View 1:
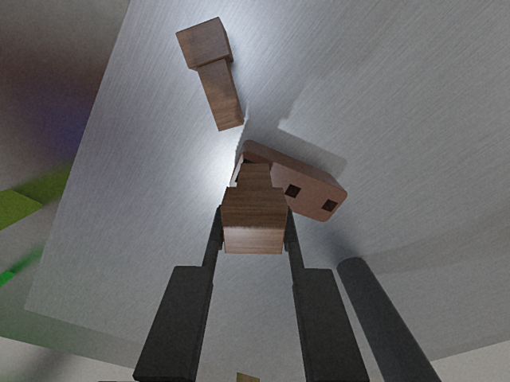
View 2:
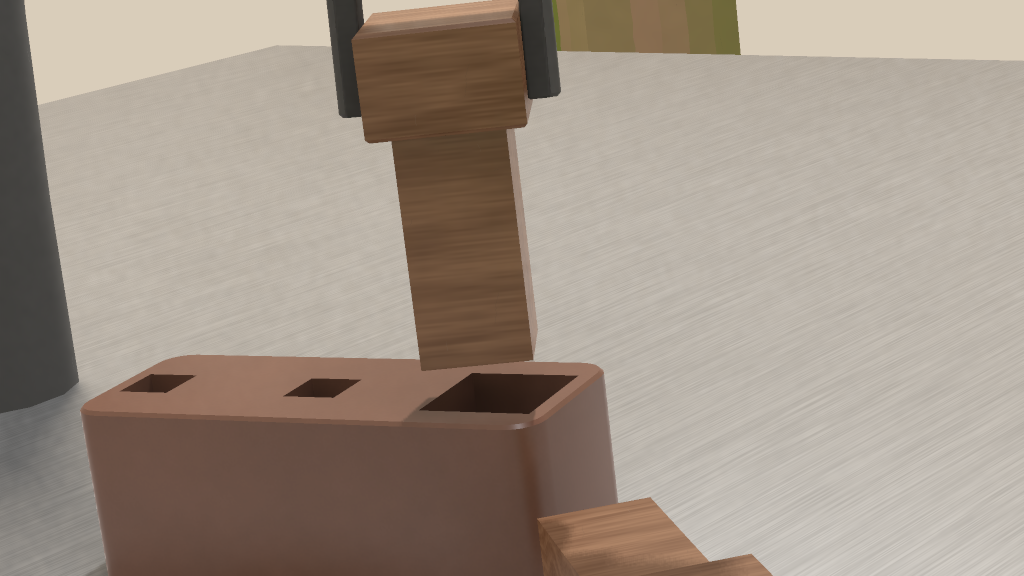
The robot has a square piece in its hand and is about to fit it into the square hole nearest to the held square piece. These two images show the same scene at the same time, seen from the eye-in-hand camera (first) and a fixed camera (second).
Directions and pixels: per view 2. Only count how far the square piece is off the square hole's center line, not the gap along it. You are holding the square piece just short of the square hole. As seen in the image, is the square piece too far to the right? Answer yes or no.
No
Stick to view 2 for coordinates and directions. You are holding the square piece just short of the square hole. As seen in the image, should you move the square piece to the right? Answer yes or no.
Yes
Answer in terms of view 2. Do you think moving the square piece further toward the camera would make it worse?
Yes
